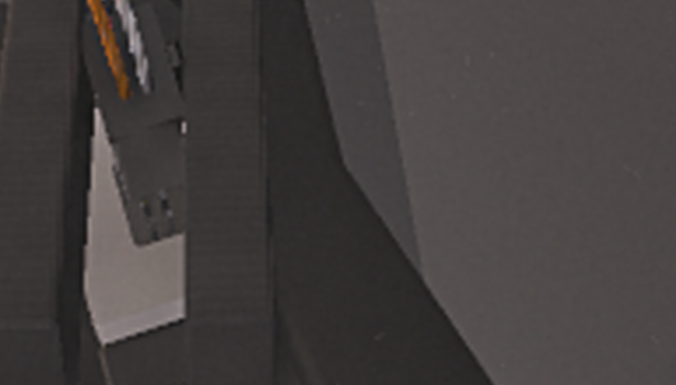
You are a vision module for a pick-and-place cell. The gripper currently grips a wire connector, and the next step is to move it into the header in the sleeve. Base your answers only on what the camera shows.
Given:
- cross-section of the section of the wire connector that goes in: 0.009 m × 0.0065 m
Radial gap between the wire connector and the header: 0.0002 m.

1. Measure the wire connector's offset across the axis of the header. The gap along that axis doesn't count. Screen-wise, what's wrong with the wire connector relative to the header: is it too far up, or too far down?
It's too far up on the screen.
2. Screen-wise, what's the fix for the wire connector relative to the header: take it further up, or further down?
Take it further down on the screen.
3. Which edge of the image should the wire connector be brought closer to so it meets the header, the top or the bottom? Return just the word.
bottom
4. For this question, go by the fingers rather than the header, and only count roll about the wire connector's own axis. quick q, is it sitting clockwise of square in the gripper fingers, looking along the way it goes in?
no
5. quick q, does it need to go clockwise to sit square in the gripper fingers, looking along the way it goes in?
yes
